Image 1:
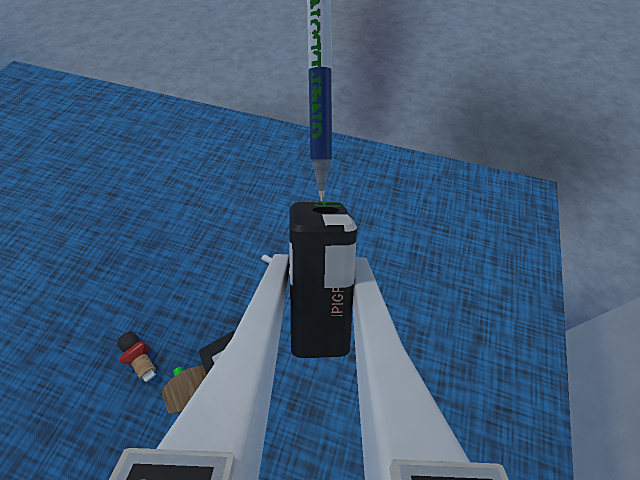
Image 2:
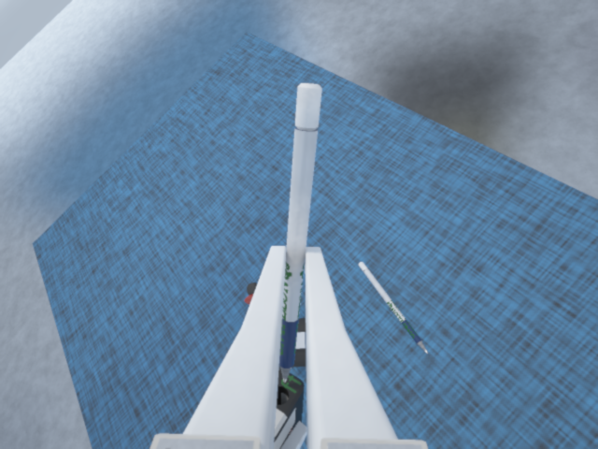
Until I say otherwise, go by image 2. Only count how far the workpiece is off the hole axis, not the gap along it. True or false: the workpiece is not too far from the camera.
False
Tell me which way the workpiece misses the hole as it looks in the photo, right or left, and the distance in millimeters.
Right, 2.4 millimeters
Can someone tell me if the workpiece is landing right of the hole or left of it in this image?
It's landing right of it.
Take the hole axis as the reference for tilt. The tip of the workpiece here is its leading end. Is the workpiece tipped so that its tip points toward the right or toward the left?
Its tip points toward the left.
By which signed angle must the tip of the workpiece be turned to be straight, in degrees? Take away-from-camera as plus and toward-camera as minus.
+7°
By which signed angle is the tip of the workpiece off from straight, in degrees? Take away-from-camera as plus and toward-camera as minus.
-7°
